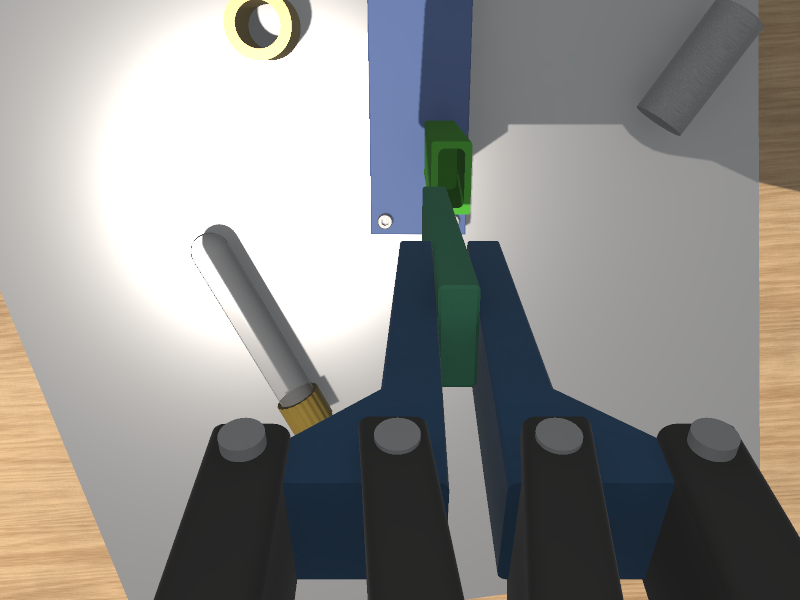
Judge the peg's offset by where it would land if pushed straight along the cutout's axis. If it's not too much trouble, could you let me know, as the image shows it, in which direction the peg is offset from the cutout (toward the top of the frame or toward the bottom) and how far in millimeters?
Toward the bottom of the frame, 3.0 mm

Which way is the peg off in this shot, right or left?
It's off to the left.

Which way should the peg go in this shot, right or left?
It should go right.

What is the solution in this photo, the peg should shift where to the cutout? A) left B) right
B
